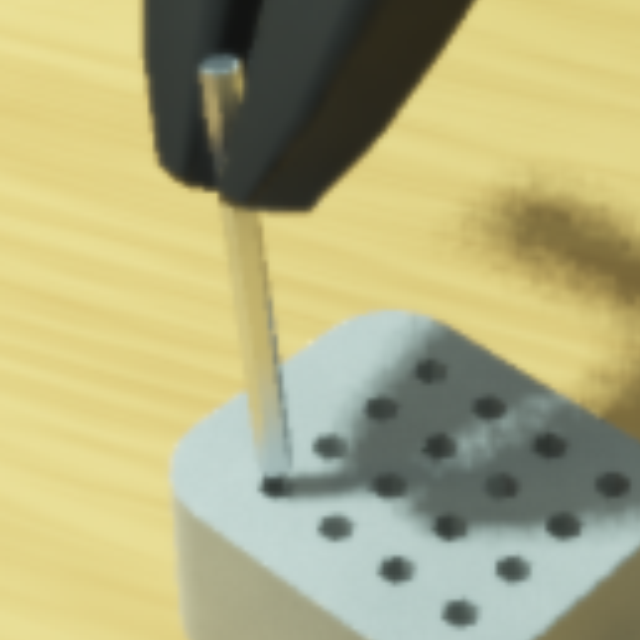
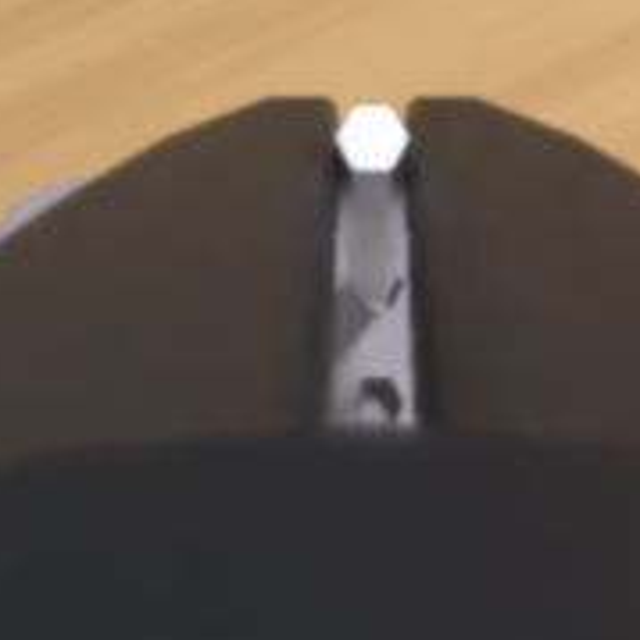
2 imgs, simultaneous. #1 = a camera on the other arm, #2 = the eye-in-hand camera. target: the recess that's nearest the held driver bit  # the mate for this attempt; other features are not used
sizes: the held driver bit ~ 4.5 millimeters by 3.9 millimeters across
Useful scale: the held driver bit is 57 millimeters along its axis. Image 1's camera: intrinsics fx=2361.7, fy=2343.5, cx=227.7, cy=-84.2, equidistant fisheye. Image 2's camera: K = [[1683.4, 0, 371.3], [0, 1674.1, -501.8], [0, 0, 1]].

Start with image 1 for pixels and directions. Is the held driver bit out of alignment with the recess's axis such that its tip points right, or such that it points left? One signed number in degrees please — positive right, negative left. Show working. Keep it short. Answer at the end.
Tip at (276, 467)
50 mm back along its center line: (227, 120)
If it were straight, that would be at (267, 154)
The difference has a component of 39.0 px left
At about 9.08 px/mm, that's 39.0 / 9.08 = 4.3 mm
Its rear end leans asin(4.3 / 50) = 5° that way, so its tip points right
Answer: 5
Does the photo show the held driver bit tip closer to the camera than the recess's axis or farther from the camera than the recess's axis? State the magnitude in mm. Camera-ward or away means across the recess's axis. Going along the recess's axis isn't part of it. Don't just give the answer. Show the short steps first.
Image 1: tip at (276, 467), recess at (276, 486)
Image 2: tip at (371, 278), recess at (377, 284)
Let g be the gap along the axis, d the offset away from image 1's camera, and s the offset to the right in image 1
s ≈ 0.0 mm
In image 1 it looks 2.3 mm out along the axis: 0.68 g + 0.73 d = 2.3
In image 2 it looks 0.7 mm out along the axis: 0.23 g - 0.97 d - 0.04 s = 0.7
Solving: g = 3.3 mm, d = 0.1 mm
Answer: Farther, 0.1 mm
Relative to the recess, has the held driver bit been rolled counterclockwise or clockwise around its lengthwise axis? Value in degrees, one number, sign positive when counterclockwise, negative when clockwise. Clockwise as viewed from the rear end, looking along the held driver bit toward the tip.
0
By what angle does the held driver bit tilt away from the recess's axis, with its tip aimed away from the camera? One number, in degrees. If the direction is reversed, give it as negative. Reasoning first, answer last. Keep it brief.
Tip at (276, 467)
50 mm back along its center line: (227, 120)
If it were straight, that would be at (267, 154)
The difference has a component of 40.5 px farther from the camera
At about 5.6 px/mm, that's 40.5 / 5.6 = 7.2 mm
Its rear end leans asin(7.2 / 50) = 8° that way, so its tip points closer to the camera
Answer: -8
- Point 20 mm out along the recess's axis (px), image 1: (273, 372)
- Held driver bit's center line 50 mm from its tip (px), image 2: (371, 162)
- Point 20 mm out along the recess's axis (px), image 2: (336, 239)
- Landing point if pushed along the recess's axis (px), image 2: (377, 285)
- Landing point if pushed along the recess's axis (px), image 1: (276, 486)
